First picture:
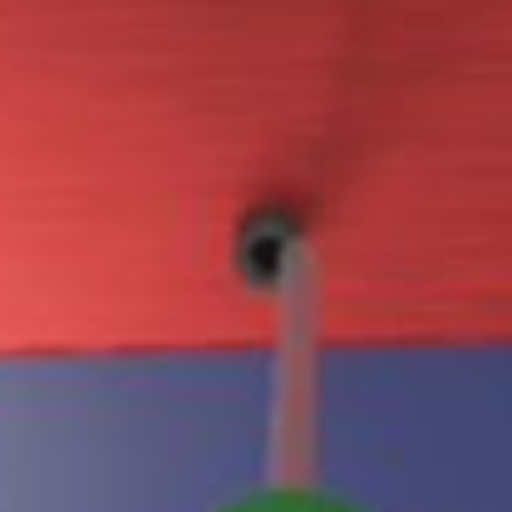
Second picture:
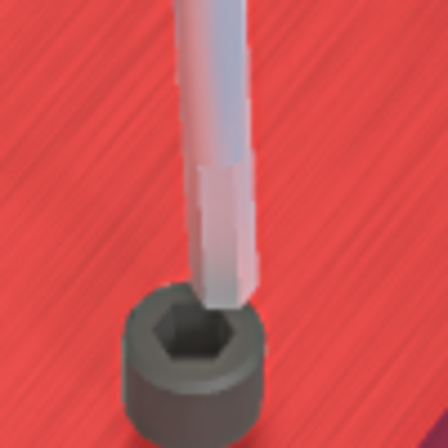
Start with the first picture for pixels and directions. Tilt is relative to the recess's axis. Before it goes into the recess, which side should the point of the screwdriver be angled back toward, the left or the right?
It should be angled back toward the left.
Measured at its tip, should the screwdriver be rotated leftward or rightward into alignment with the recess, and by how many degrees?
Leftward, 2°
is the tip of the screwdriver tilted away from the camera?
yes
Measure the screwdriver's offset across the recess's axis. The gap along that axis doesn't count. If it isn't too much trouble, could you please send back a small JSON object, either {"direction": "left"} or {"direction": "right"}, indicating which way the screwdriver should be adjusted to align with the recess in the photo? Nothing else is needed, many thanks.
{"direction": "left"}
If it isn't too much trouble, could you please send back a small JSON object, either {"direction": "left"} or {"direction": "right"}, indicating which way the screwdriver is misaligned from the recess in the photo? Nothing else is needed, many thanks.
{"direction": "right"}
